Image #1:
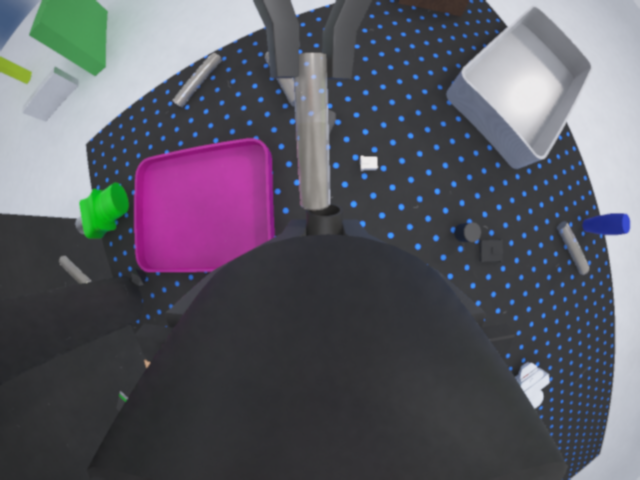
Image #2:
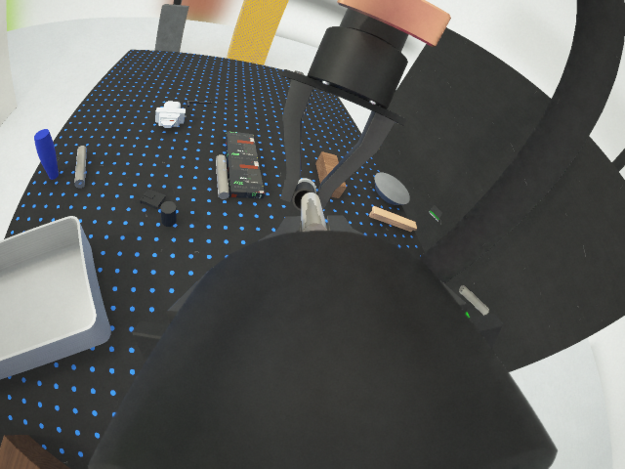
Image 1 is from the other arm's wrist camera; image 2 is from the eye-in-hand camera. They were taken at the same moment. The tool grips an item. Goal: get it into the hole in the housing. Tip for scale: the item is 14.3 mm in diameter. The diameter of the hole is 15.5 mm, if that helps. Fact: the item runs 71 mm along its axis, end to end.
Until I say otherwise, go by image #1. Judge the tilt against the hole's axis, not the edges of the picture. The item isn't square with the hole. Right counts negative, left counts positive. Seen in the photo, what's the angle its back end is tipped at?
2°
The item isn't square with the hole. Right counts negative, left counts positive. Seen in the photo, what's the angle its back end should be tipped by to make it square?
-2°
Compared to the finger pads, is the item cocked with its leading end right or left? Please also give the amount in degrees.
Right, 2°
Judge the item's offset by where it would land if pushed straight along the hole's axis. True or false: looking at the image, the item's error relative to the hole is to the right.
False
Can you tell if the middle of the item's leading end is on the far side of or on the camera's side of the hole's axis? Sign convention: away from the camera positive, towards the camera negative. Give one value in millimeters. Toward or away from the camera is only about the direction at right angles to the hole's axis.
-1.6
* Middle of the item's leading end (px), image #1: [315, 205]
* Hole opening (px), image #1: [324, 209]
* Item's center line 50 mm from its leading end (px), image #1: [311, 100]
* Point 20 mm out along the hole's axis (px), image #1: [324, 170]
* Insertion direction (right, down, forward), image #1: [0.00, 0.87, 0.49]
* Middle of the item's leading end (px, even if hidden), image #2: [310, 201]
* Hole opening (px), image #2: [304, 200]
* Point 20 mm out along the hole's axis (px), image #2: [304, 206]
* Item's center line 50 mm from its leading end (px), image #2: [313, 222]
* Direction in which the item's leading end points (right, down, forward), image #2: [-0.04, -0.38, 0.93]
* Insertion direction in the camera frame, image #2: [-0.02, -0.36, 0.93]
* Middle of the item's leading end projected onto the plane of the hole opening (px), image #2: [310, 200]
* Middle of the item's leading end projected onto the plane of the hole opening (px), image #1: [315, 210]
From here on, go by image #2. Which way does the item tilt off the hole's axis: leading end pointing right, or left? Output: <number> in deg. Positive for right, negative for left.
-1
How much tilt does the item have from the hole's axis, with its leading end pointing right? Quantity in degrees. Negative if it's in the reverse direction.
-1
